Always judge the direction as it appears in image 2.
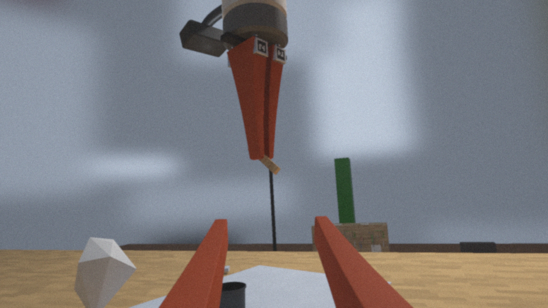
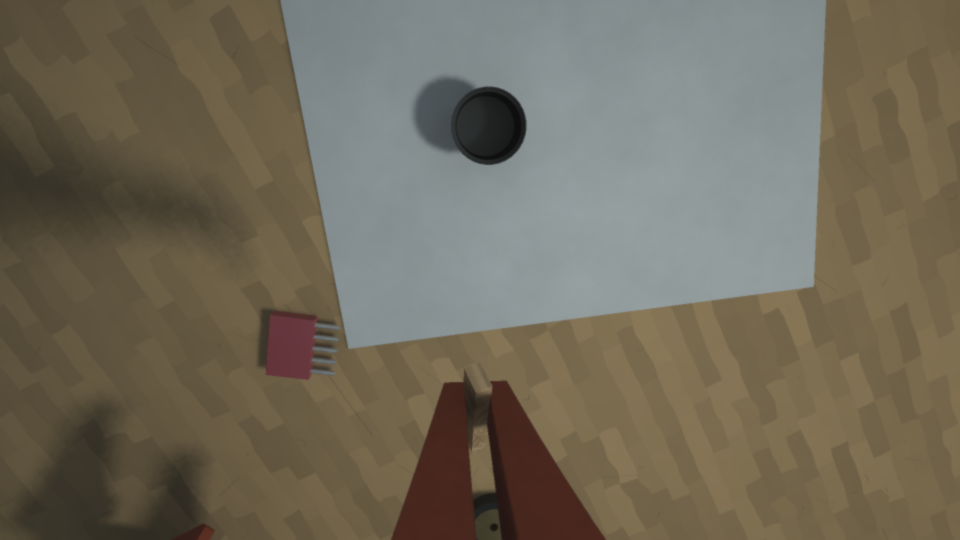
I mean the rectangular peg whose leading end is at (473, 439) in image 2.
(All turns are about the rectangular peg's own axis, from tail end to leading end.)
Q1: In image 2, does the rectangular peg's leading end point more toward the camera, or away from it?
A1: Away
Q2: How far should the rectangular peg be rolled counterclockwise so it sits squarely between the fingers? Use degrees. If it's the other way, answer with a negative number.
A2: -22
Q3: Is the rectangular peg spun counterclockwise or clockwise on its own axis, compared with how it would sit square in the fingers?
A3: Counterclockwise
